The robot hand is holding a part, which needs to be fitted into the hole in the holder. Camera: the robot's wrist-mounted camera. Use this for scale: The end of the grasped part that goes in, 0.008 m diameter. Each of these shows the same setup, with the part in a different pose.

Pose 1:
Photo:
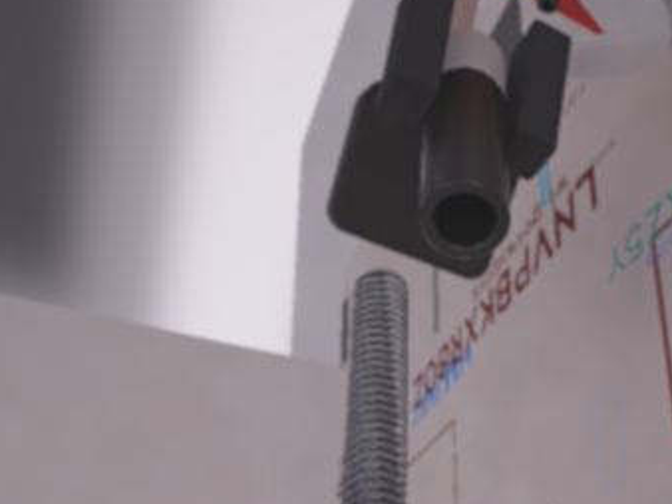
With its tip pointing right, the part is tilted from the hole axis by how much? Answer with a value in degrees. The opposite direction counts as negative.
-2

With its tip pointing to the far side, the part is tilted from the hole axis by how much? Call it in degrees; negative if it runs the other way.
0

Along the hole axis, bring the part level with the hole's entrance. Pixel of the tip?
[387, 222]

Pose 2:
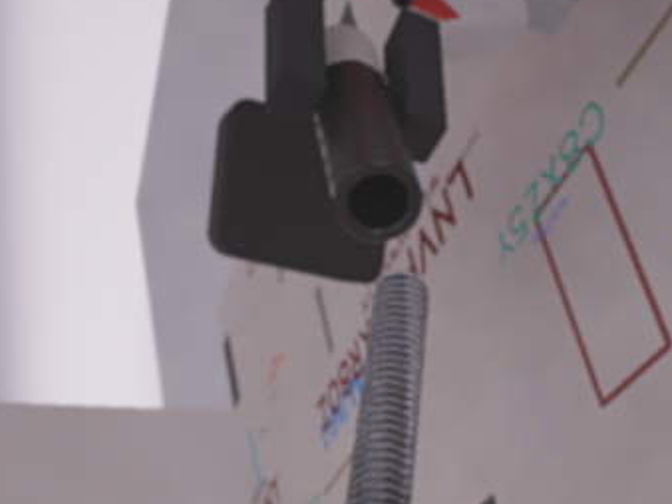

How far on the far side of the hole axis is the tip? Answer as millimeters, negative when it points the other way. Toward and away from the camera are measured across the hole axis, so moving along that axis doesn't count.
0.6

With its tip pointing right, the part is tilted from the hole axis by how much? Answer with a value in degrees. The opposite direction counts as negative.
15

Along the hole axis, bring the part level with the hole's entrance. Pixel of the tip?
[380, 208]
